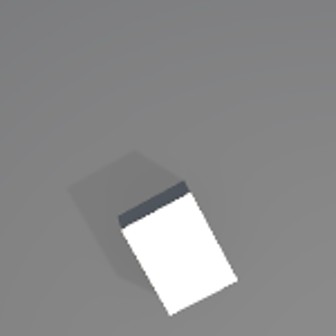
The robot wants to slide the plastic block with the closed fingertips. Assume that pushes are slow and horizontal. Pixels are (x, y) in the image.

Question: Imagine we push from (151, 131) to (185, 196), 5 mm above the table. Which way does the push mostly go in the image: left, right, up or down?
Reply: down

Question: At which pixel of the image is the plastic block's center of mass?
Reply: (176, 248)

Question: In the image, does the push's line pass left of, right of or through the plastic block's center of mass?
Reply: Right of it

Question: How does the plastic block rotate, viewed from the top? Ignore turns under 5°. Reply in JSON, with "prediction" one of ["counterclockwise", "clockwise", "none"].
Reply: {"prediction": "clockwise"}
